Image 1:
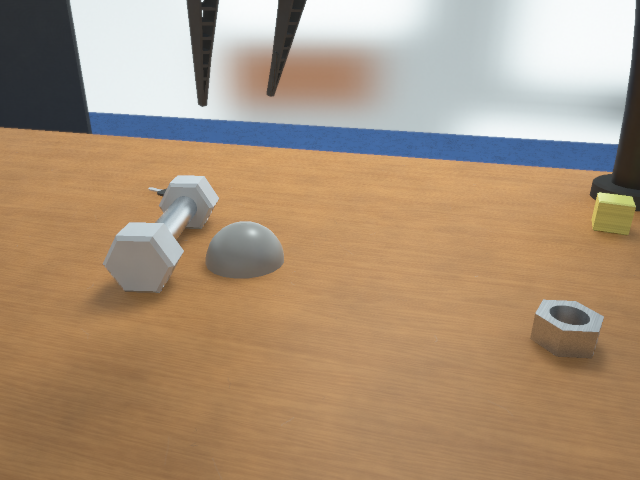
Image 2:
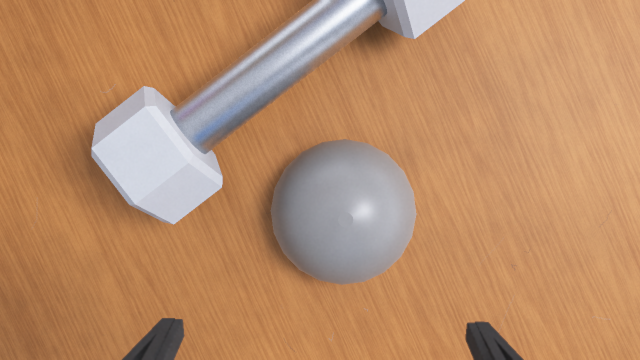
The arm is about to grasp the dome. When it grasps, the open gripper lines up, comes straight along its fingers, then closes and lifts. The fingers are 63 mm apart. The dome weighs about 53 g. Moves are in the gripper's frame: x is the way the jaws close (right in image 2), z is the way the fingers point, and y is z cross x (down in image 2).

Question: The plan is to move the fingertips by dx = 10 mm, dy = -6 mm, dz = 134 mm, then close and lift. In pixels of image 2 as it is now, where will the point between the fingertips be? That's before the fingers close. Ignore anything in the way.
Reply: (347, 151)

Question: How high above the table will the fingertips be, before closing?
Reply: 15 mm

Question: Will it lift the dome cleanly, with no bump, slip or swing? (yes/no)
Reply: no
